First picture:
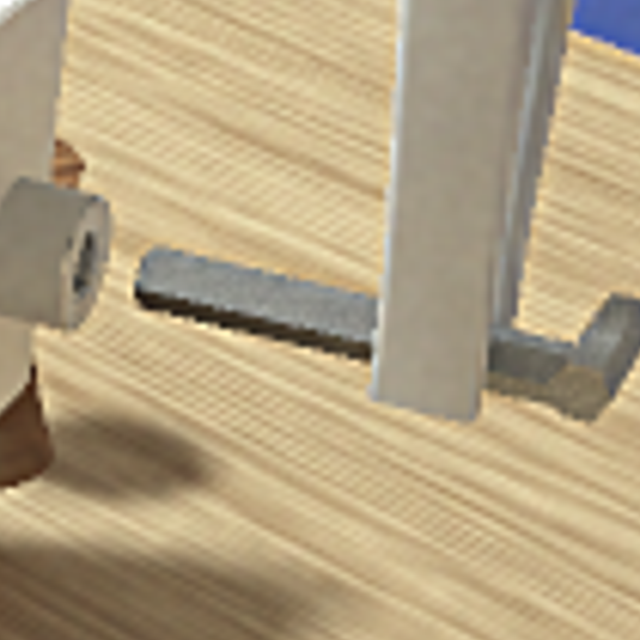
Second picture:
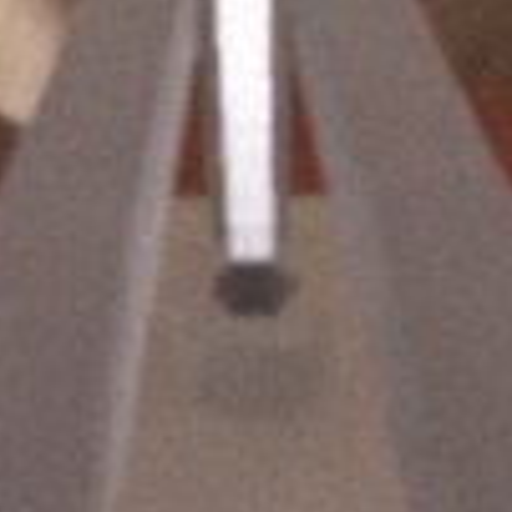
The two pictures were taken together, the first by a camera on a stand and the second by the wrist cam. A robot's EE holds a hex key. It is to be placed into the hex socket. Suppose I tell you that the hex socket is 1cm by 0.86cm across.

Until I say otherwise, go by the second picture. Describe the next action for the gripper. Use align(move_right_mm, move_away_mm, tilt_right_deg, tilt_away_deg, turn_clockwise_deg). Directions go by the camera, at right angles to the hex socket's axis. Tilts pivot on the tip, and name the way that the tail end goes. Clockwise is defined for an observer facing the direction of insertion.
align(-0.1, 0.3, 0, 0, 0)
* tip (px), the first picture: (143, 275)
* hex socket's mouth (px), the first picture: (87, 264)
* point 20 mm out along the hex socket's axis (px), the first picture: (221, 296)
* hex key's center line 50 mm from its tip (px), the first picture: (485, 356)
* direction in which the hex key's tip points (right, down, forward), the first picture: [-0.95, -0.19, 0.26]
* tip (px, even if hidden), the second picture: (250, 235)
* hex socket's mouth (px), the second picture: (251, 284)
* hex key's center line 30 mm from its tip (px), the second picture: (243, 29)
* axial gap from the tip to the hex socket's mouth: 8 mm
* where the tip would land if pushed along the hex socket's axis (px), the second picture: (252, 286)
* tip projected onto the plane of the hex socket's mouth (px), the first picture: (87, 262)
